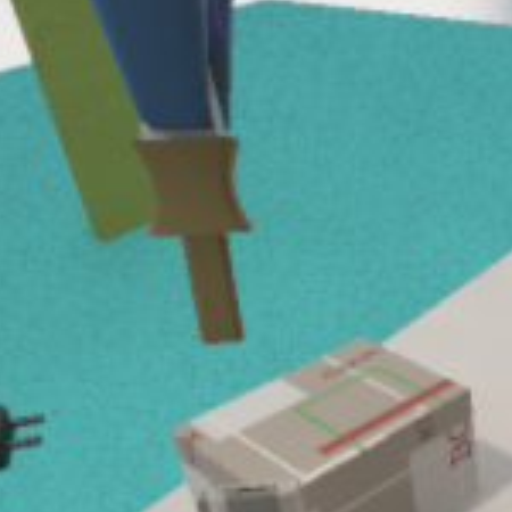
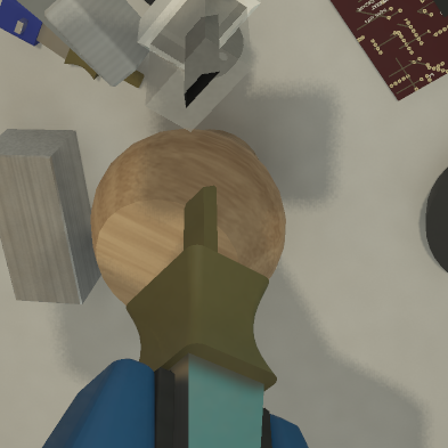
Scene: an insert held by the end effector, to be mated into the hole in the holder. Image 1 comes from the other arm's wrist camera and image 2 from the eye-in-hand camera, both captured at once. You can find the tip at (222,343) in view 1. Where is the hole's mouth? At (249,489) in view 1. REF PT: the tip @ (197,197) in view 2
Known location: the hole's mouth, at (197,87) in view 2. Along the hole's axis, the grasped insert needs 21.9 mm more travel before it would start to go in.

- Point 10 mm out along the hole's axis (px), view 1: (237,424)
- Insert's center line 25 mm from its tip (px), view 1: (188,152)
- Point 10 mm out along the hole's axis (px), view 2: (197,133)
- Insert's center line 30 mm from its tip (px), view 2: (196,427)
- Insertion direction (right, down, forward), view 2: [-0.06, -0.67, 0.74]
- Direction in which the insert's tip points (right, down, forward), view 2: [-0.06, -0.67, 0.74]
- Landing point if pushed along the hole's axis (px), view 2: (197,87)
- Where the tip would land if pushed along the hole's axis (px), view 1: (249,489)
